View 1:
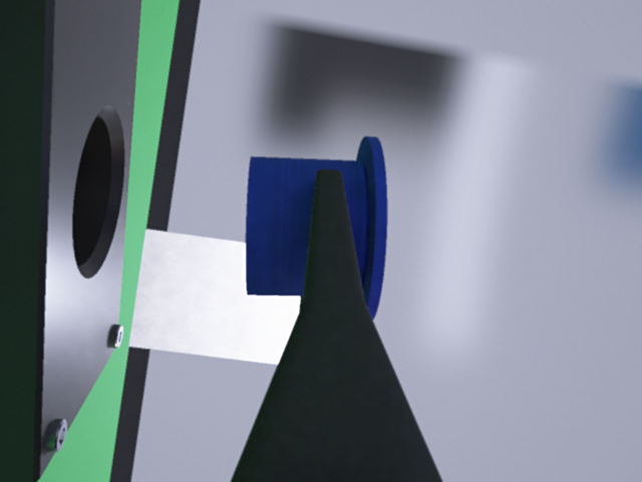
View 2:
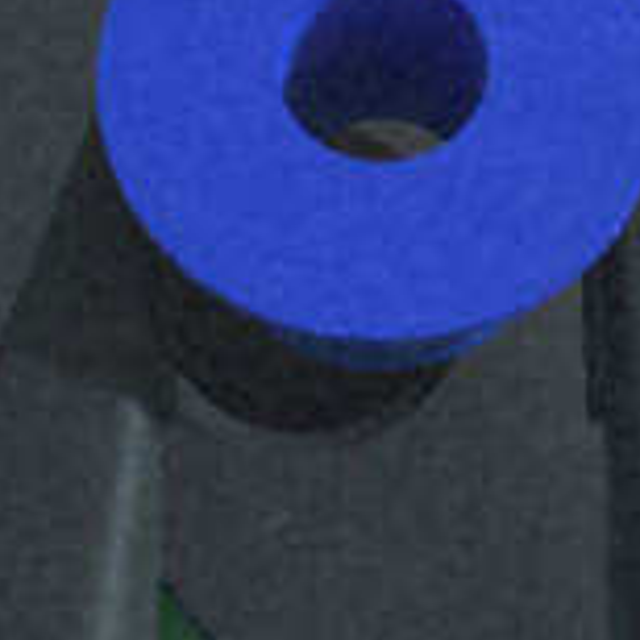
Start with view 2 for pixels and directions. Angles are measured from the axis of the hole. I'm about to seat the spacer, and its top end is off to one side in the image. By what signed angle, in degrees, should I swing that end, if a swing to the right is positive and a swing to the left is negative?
4°
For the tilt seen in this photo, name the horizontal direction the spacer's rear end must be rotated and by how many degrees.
Right, 4°
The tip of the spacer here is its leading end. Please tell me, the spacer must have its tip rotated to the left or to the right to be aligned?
To the left.
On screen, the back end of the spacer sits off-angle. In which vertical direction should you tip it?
Down
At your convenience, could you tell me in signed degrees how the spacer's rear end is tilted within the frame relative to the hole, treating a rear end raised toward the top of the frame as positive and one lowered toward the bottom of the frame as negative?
+5°
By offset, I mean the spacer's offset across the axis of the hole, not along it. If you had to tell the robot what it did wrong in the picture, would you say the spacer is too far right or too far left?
I'd say it's too far right.
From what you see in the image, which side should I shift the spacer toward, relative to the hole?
The left
